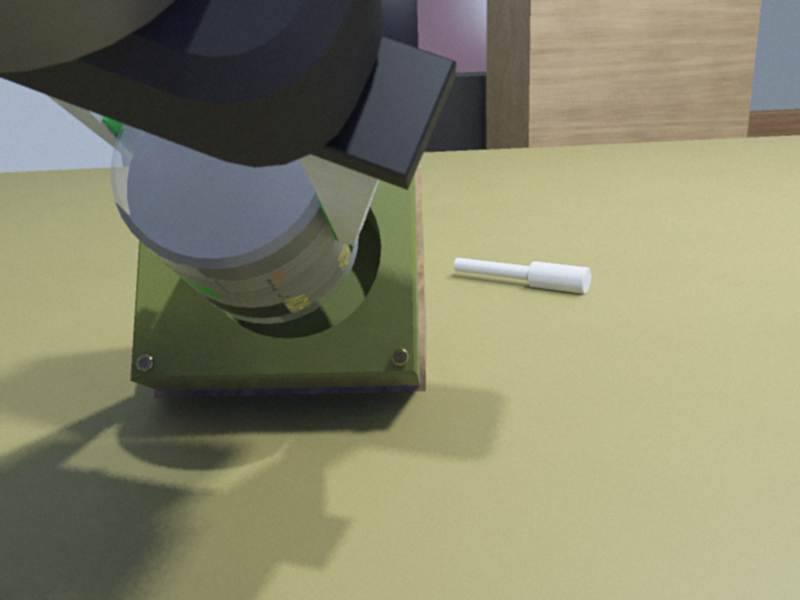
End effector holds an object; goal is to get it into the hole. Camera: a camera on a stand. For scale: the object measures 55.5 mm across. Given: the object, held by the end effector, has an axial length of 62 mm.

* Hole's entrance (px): [291, 249]
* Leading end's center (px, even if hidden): [272, 240]
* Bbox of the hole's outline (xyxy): [201, 165, 380, 337]
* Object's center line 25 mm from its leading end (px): [254, 212]
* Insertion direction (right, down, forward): [0.04, 0.22, 0.97]
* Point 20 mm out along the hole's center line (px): [279, 230]
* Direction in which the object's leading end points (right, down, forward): [0.05, 0.25, 0.97]
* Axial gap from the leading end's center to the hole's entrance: 15 mm
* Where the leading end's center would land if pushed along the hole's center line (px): [281, 253]
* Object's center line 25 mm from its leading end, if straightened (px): [254, 214]
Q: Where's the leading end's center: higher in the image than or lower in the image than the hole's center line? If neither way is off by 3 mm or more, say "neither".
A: neither
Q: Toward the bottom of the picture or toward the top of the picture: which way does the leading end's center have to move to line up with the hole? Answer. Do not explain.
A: Up
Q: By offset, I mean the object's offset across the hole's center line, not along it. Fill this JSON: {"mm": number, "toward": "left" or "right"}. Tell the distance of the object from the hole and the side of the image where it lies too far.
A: {"mm": 3, "toward": "left"}
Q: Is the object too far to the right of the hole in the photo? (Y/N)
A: N
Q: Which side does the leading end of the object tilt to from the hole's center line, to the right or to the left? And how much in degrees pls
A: 0 deg
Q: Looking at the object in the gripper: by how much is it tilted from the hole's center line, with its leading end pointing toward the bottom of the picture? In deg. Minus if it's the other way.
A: +1
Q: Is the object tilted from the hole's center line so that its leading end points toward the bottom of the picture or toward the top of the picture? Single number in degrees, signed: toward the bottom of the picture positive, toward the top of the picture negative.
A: +1
